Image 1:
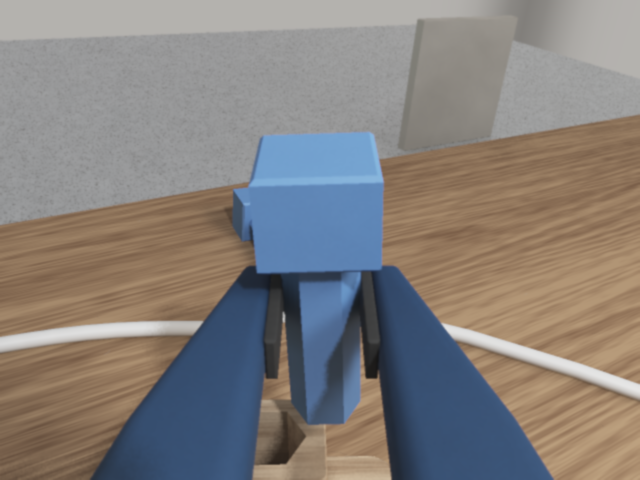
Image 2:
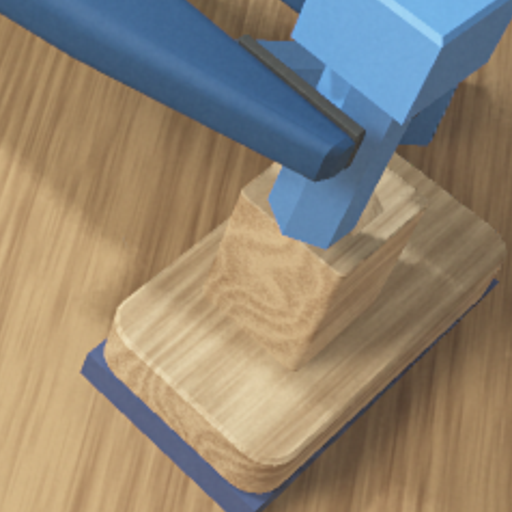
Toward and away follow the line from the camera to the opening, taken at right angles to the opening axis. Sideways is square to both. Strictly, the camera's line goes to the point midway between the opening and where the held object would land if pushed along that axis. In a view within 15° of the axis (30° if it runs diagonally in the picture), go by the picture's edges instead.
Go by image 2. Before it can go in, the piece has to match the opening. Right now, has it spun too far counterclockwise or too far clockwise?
clockwise
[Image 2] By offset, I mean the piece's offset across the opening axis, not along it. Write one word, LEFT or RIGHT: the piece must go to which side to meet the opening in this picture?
RIGHT
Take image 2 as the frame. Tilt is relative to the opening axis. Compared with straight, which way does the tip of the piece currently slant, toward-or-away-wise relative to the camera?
Toward the camera
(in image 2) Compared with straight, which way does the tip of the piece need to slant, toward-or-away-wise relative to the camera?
Away from the camera
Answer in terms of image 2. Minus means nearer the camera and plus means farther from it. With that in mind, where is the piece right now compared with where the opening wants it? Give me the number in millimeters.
-15.1 mm
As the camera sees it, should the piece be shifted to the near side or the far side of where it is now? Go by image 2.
the far side
